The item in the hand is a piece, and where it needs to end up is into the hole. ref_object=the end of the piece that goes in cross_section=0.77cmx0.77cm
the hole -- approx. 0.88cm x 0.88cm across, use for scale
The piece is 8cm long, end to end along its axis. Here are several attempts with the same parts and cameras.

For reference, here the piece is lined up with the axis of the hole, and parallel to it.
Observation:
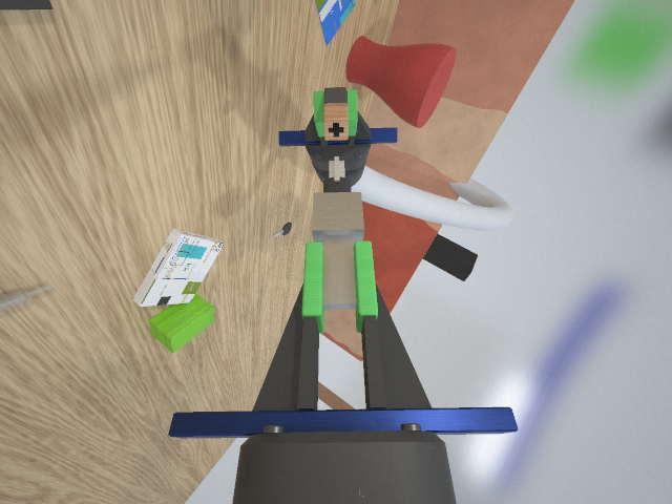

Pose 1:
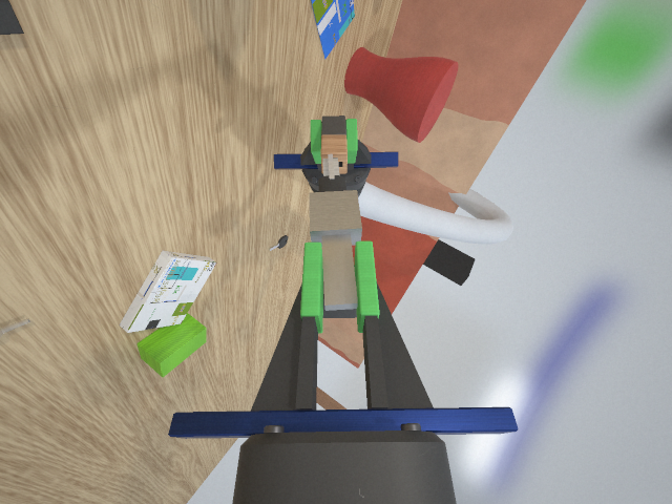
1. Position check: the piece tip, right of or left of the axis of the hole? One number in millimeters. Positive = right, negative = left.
-2
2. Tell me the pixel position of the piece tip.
[330, 159]
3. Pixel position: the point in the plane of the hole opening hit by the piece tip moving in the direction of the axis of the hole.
[330, 157]
